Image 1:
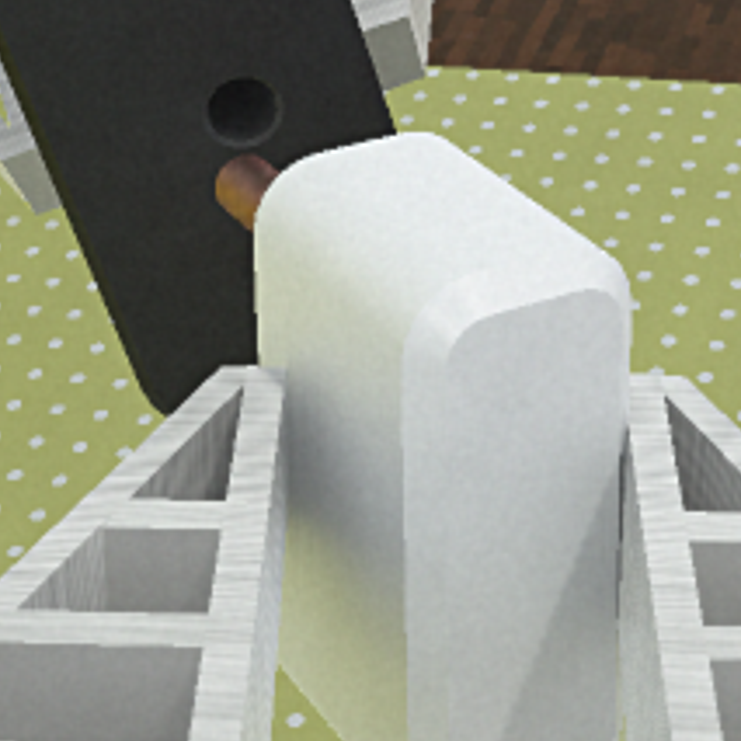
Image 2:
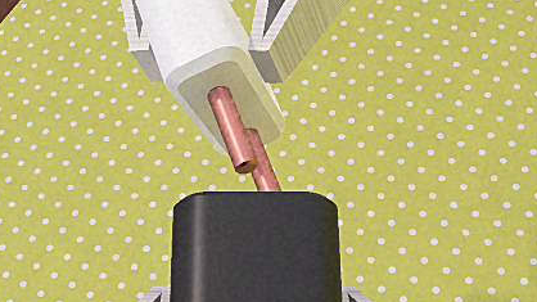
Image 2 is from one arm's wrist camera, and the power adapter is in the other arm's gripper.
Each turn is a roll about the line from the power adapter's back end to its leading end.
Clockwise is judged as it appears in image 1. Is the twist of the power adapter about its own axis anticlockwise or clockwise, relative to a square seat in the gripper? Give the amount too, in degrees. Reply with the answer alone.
anticlockwise, 2.1°
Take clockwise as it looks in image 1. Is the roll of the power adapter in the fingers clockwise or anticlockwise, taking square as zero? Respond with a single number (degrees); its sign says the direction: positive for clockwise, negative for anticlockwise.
-2.1
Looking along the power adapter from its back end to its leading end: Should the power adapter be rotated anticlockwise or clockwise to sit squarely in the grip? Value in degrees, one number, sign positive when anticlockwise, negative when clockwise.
-2.1
